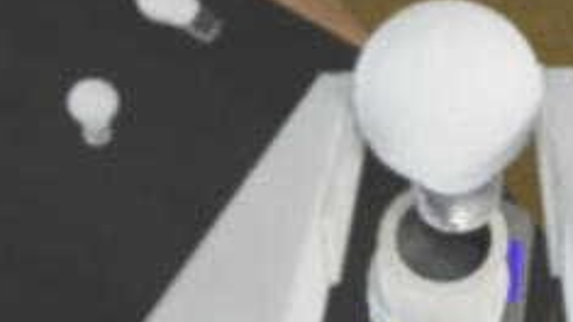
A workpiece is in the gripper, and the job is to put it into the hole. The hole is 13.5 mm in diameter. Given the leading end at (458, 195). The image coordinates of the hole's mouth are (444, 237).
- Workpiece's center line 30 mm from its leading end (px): (446, 69)
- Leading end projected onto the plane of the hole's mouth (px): (456, 210)
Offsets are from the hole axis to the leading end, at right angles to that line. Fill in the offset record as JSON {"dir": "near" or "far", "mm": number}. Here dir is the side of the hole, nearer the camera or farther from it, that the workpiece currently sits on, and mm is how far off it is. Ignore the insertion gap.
{"dir": "far", "mm": 4}
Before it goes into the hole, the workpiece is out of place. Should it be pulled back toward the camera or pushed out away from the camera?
Pulled back
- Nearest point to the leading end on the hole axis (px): (445, 222)
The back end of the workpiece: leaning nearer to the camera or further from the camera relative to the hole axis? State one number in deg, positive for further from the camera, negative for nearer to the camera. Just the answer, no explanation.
-1
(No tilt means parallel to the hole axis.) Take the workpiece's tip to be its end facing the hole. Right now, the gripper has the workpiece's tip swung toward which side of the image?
Right
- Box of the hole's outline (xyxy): [394, 194, 492, 283]
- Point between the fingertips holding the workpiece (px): (450, 94)
